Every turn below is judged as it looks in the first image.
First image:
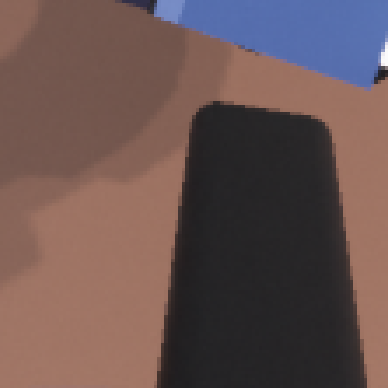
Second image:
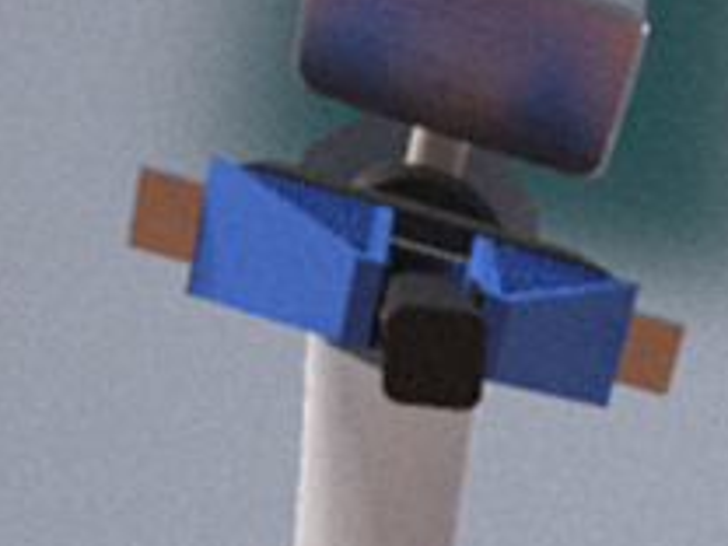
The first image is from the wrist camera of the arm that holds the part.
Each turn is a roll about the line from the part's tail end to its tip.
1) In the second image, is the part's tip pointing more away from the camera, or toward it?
Toward
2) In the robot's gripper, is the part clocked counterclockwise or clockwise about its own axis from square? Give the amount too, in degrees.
Clockwise, 9 degrees
